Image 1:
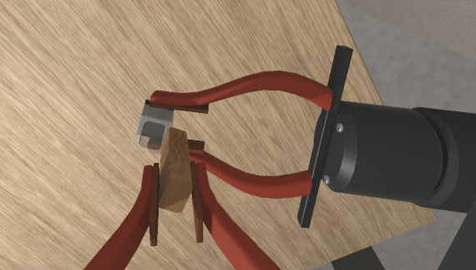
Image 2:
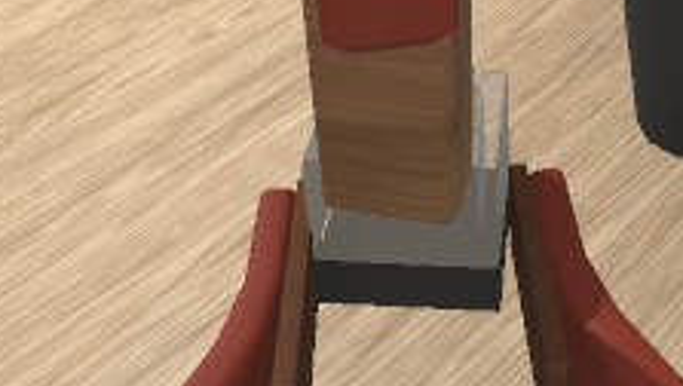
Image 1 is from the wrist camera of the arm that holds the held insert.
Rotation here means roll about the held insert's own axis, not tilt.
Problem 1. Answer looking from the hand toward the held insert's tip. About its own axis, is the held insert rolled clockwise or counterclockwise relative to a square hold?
Clockwise

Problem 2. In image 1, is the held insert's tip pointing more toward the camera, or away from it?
Away

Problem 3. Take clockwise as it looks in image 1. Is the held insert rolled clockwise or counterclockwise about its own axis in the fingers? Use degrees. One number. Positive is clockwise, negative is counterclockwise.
23

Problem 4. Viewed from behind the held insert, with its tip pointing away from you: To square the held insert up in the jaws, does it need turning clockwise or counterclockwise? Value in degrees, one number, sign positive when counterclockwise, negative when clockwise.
23

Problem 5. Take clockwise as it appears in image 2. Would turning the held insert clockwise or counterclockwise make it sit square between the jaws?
Counterclockwise
